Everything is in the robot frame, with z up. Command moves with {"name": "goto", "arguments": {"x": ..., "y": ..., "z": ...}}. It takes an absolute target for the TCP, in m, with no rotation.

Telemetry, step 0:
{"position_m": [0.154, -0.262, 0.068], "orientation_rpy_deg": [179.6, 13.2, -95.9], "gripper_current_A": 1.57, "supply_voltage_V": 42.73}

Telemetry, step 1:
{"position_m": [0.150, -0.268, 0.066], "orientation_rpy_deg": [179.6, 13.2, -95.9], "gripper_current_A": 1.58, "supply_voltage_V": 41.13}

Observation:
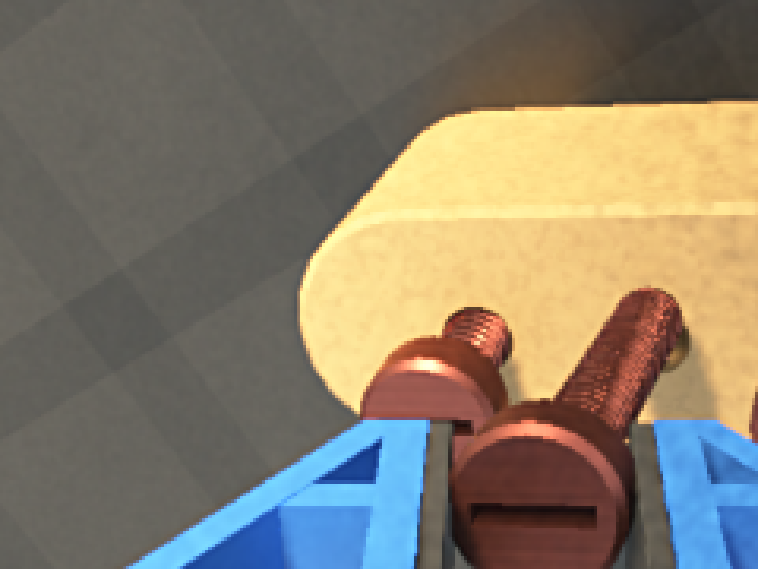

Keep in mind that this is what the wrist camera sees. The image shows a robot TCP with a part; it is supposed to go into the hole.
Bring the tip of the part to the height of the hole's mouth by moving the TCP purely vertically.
{"name": "goto", "arguments": {"x": 0.150, "y": -0.268, "z": 0.064}}

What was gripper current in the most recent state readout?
1.58 A

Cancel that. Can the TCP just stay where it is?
{"name": "goto", "arguments": {"x": 0.150, "y": -0.268, "z": 0.066}}

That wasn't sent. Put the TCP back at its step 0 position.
{"name": "goto", "arguments": {"x": 0.154, "y": -0.262, "z": 0.068}}
